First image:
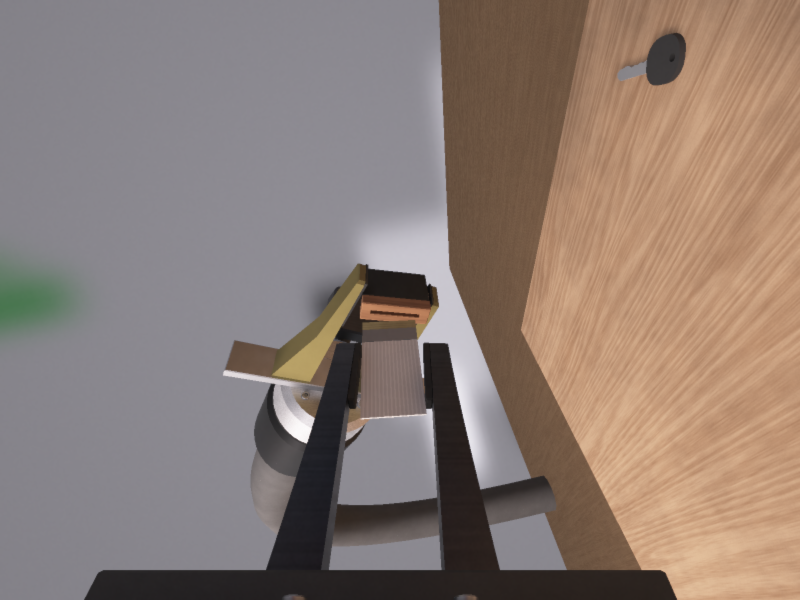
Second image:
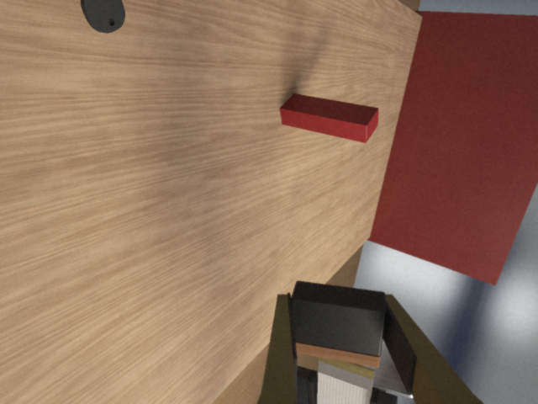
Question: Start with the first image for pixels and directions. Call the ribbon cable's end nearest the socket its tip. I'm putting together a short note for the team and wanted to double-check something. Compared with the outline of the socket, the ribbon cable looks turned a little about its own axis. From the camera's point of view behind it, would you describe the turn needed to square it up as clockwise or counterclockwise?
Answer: Clockwise

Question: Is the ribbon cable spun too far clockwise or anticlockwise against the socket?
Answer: anticlockwise

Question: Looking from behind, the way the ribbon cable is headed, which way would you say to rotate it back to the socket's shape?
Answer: Clockwise.

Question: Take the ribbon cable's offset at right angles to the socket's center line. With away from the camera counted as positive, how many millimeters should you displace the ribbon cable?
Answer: 6.0 mm

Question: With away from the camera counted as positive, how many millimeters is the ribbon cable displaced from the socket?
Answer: -6.0 mm

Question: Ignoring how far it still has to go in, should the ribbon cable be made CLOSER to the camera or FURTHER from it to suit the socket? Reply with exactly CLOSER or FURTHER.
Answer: FURTHER

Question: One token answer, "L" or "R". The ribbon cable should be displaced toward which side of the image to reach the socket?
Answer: R
